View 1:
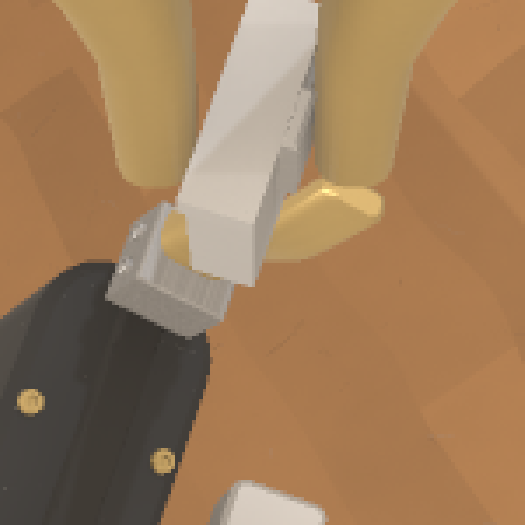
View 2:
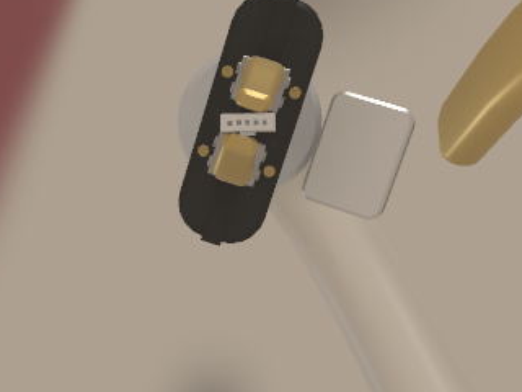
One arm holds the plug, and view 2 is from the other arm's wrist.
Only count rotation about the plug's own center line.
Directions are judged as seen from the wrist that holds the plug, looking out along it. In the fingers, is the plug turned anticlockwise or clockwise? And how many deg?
18° clockwise
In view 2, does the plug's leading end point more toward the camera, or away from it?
toward
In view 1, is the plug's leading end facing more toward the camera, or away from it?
away
